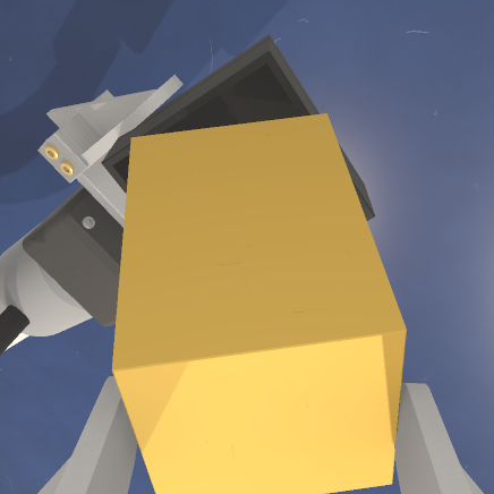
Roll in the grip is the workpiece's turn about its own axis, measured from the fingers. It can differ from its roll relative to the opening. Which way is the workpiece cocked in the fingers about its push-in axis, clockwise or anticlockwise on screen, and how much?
anticlockwise, 5°

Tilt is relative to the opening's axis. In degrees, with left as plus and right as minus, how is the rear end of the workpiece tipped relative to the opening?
-8°

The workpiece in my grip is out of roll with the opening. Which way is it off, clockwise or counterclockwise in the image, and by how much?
Clockwise, by 28°.

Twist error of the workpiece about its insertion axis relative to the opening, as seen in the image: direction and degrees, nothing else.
clockwise 28°

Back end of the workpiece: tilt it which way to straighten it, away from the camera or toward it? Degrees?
Toward the camera, 13°
